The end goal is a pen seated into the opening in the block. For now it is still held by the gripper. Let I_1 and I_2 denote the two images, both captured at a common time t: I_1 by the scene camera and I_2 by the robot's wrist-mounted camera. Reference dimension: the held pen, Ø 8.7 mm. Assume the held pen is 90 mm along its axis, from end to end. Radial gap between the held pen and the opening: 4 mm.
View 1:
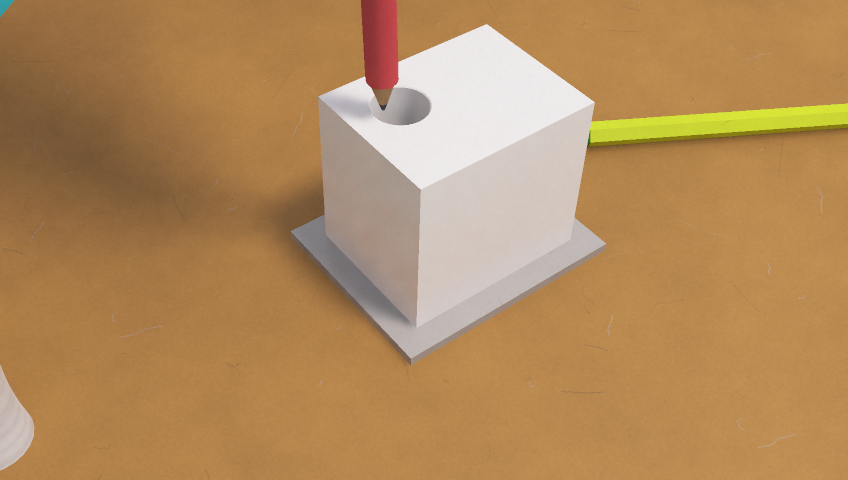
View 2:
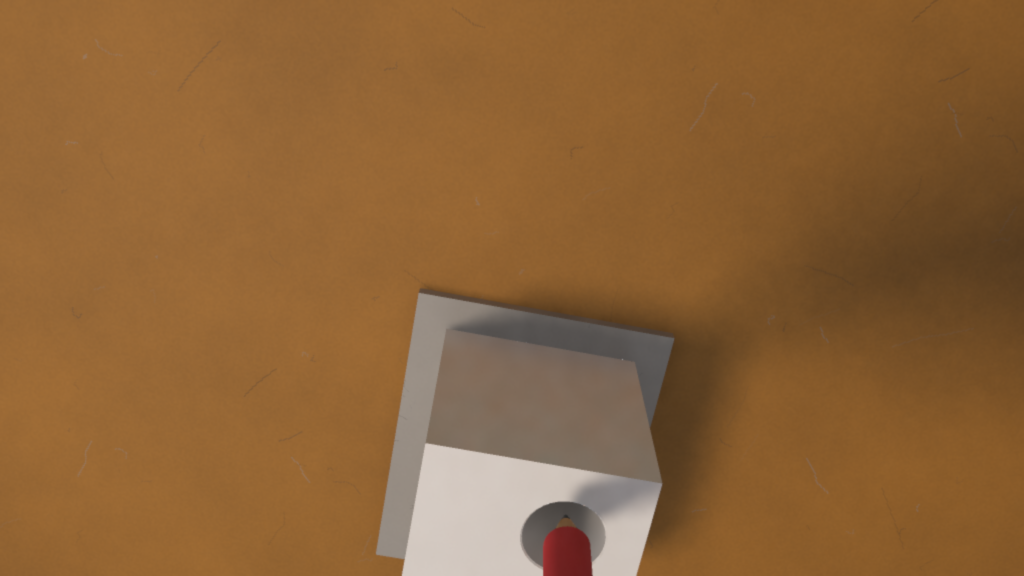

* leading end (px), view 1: [383, 109]
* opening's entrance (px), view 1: [400, 105]
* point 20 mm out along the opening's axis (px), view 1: [400, 43]
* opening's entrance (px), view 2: [563, 538]
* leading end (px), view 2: [565, 516]
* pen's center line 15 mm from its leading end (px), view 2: [567, 560]
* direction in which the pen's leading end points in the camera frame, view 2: [0.04, -0.32, 0.95]
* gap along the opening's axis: 2.0 mm
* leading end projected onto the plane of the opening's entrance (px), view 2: [565, 510]
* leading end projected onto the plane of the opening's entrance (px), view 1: [383, 115]

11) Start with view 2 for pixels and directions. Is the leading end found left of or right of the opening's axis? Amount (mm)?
right, 0.6 mm

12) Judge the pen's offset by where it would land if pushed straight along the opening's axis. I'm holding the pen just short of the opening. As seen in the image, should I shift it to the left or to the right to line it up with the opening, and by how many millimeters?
To the left, 0.6 mm

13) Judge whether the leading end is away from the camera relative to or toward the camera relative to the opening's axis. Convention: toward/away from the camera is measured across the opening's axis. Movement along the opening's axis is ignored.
toward

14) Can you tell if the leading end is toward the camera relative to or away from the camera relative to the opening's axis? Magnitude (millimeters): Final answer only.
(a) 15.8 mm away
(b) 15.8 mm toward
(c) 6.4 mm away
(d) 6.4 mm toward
d

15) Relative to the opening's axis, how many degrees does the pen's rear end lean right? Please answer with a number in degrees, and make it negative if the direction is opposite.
-1

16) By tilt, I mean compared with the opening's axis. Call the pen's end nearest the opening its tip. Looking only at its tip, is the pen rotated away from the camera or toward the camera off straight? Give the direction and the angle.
Away from the camera, 4°

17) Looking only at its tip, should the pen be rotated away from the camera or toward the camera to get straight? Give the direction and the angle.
Toward the camera, 4°
